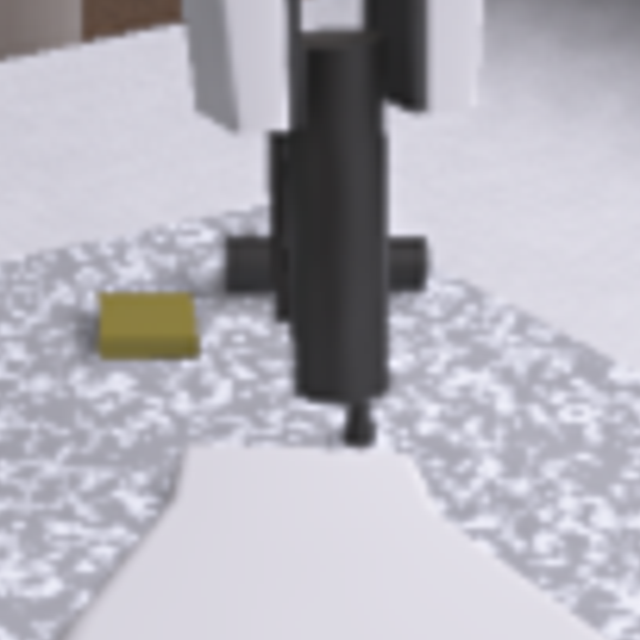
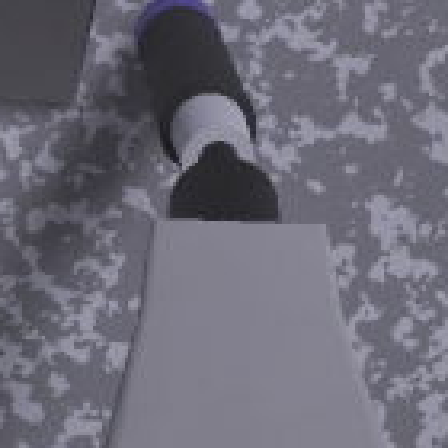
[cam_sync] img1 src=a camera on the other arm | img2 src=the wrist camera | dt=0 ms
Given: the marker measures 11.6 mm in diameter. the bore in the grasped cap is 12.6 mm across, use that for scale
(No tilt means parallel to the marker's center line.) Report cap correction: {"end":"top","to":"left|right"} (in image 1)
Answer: {"end":"top","to":"right"}
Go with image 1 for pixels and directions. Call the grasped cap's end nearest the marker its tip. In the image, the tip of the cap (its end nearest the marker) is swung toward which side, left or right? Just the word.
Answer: right
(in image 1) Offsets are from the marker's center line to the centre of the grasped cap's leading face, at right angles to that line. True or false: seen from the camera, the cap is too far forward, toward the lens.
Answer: True
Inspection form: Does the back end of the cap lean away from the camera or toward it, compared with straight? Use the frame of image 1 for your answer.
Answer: The back end leans 6° away from the camera.
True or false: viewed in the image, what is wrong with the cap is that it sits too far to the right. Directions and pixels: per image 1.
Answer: False
